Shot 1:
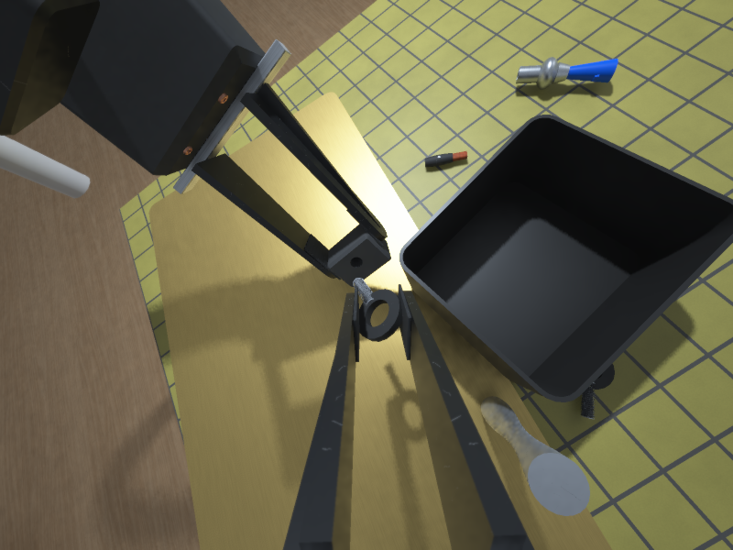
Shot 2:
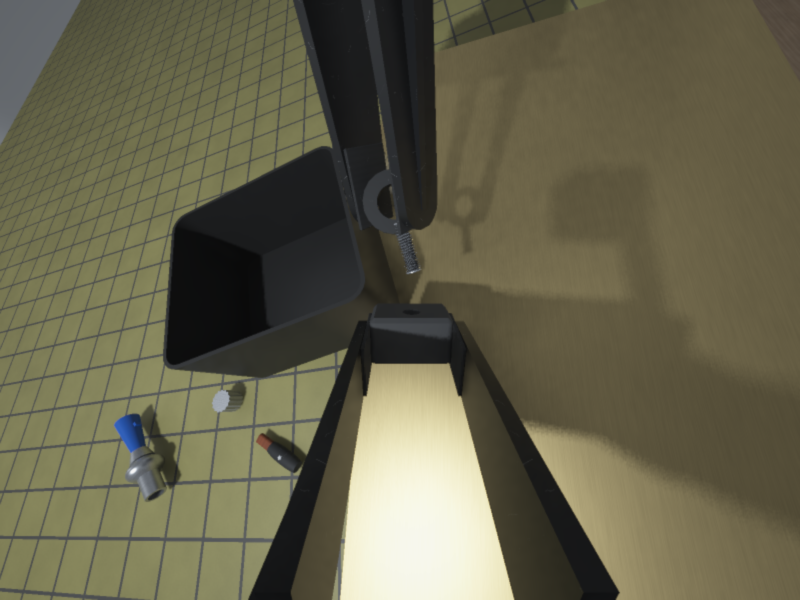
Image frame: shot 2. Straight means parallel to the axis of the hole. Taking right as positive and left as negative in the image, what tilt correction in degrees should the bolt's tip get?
-17°

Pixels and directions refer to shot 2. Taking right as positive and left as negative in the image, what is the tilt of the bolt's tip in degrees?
17°

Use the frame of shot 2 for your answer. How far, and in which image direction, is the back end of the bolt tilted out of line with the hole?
17° to the left

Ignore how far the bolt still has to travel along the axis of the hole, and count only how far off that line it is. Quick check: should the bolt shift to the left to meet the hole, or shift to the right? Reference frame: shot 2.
It should shift to the left.

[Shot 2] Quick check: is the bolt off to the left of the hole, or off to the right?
It's off to the right.

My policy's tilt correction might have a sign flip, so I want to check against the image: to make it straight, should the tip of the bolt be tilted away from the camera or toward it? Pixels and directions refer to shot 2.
The tip should be tilted away from the camera.

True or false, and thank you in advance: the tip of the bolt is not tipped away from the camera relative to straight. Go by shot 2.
True

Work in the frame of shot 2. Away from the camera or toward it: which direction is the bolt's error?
Away from the camera.

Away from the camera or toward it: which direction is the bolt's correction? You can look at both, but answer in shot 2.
Toward the camera.
